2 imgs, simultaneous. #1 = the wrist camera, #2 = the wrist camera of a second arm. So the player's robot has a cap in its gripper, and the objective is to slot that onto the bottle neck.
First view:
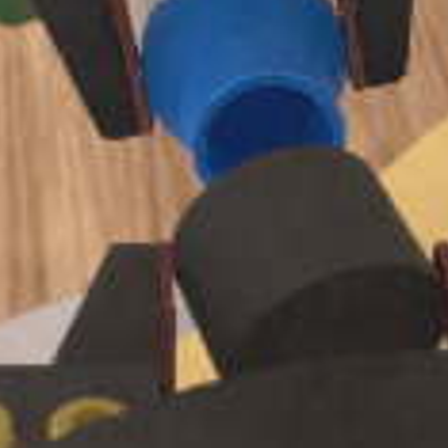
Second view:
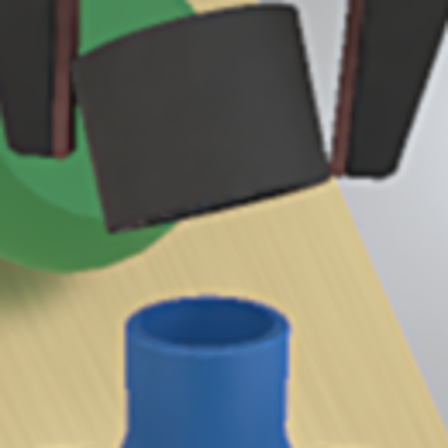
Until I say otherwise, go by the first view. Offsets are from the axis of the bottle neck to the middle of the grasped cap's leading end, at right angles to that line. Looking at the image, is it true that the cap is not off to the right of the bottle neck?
Yes
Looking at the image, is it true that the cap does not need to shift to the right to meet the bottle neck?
No
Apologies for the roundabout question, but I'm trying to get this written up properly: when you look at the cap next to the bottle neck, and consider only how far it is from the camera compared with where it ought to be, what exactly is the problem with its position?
It's too far from the camera
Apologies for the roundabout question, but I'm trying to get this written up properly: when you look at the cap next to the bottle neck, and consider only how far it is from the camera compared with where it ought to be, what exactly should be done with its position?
Move it closer to the camera
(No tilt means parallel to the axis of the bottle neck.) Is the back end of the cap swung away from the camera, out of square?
Yes
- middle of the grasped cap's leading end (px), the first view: (275, 228)
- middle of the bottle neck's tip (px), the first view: (268, 144)
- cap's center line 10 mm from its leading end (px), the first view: (313, 301)
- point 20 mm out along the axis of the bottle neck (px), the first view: (298, 240)
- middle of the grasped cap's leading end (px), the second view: (217, 208)
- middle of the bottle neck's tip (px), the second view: (206, 321)
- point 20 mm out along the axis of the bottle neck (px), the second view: (208, 111)
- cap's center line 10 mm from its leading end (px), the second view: (196, 104)
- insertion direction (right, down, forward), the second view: [0.04, 0.90, 0.44]
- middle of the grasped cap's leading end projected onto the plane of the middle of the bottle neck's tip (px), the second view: (216, 306)
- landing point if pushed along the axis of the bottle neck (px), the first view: (262, 181)
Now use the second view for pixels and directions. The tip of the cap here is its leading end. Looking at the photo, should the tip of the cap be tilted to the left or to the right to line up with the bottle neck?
To the left.
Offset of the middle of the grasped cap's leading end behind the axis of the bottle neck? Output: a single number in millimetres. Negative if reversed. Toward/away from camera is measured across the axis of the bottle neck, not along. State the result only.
4
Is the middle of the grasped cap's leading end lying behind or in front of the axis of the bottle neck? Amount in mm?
4 mm behind
